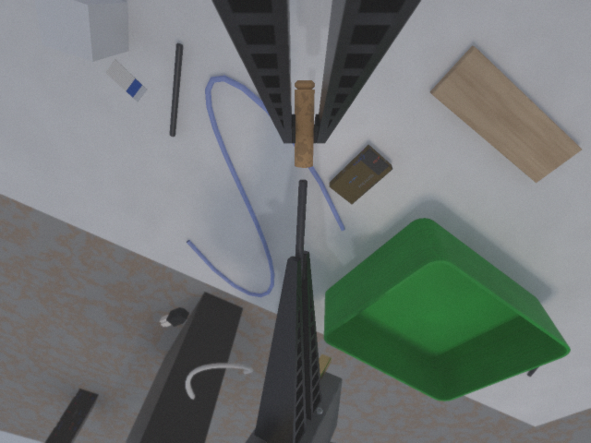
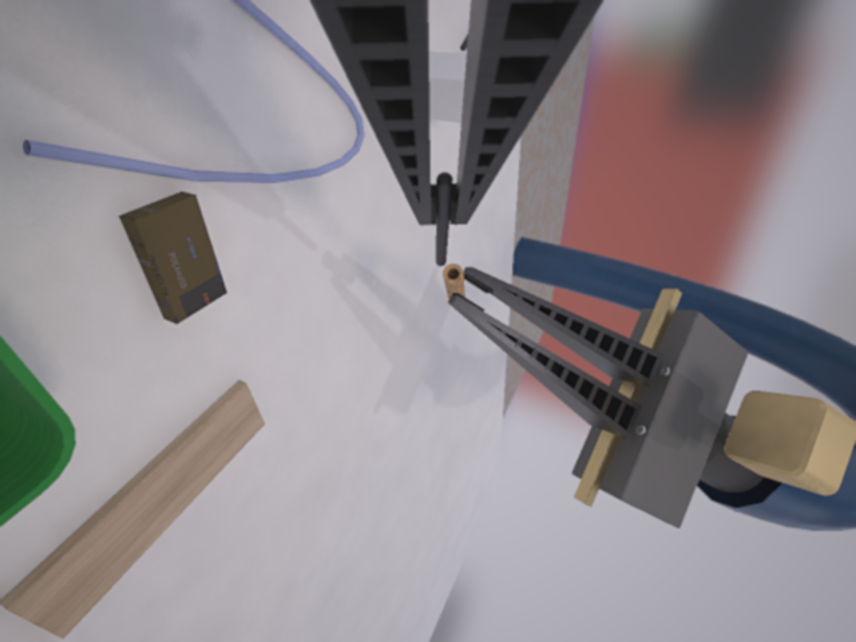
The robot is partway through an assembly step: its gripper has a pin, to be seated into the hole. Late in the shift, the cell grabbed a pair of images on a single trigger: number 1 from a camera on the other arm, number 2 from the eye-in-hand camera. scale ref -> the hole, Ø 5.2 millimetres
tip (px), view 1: (303, 179)
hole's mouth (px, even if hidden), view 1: (303, 165)
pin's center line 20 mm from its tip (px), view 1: (301, 217)
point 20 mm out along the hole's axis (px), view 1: (303, 204)
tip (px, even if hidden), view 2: (440, 261)
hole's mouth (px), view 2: (452, 273)
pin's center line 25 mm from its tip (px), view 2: (442, 237)
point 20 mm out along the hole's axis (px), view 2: (450, 257)
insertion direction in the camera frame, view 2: [0.10, 0.20, 0.97]
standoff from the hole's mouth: 8 mm
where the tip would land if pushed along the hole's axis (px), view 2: (442, 268)
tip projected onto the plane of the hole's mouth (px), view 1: (303, 163)

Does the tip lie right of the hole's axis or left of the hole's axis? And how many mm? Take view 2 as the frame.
left, 4 mm

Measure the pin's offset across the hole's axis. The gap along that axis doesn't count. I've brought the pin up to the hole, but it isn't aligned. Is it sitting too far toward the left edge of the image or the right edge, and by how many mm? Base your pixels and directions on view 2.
The left edge, 4 mm

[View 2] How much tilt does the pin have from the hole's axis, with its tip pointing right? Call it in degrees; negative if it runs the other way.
-5

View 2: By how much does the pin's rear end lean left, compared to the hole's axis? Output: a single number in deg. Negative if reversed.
-5

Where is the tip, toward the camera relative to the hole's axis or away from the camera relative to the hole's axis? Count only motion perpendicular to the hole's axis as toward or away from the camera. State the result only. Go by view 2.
away

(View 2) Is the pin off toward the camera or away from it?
away
